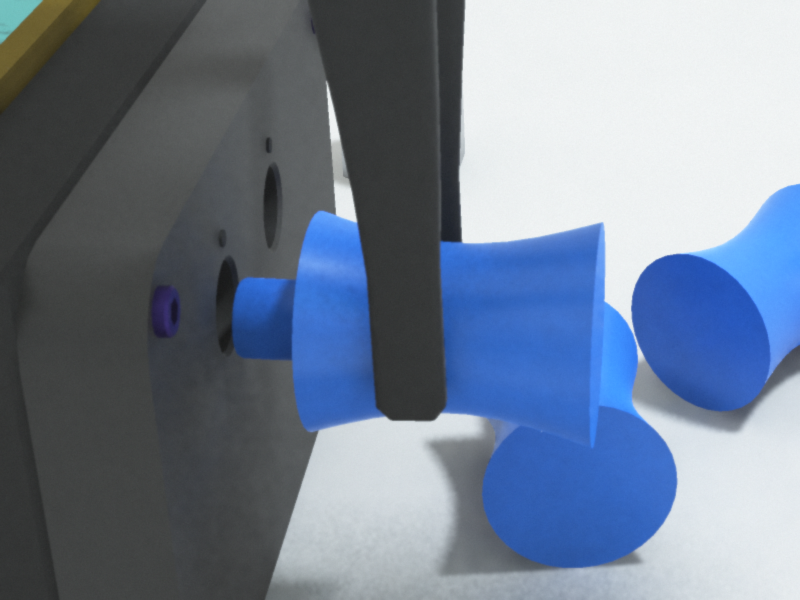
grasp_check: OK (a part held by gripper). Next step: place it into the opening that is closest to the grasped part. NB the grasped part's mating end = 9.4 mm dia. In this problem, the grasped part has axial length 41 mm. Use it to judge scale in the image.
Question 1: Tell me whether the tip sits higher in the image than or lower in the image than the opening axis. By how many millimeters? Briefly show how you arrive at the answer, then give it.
Tip at [242, 317], opening at [228, 306]
Gap along the axis ≈ 1.5 mm
Pushed straight in, it lands at [229, 317]
Its miss has a component of 11.3 px down in the image
Scale that way ≈ 8.61 px/mm
Offset = 11.3 / 8.61 = 1.3 mm
So: lower, 1.3 mm
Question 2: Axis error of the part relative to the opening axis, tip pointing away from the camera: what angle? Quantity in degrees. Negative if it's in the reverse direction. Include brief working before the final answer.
Tip at [242, 317]
30 mm back along its center line: [498, 330]
If it were straight, that would be at [499, 322]
The difference has a component of 0.5 px toward the camera
At about 0.72 px/mm, that's 0.5 / 0.72 = 0.7 mm
Its tail end leans asin(0.7 / 30) = 1° that way, so its tip points away from the camera
So: 1
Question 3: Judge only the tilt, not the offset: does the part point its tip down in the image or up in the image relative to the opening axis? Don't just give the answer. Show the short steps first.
Tip at [242, 317]
30 mm back along its center line: [498, 330]
If it were straight, that would be at [499, 322]
The difference has a component of 7.5 px down in the image
At about 8.79 px/mm, that's 7.5 / 8.79 = 0.9 mm
Its tail end leans asin(0.9 / 30) = 2° that way, so its tip points up in the image
So: up
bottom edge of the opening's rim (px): [227, 352]
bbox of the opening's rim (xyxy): [216, 260, 238, 351]
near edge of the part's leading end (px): [232, 317]
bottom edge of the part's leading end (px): [240, 355]
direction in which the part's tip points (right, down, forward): [-0.99, -0.05, 0.16]
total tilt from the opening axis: 2 degrees
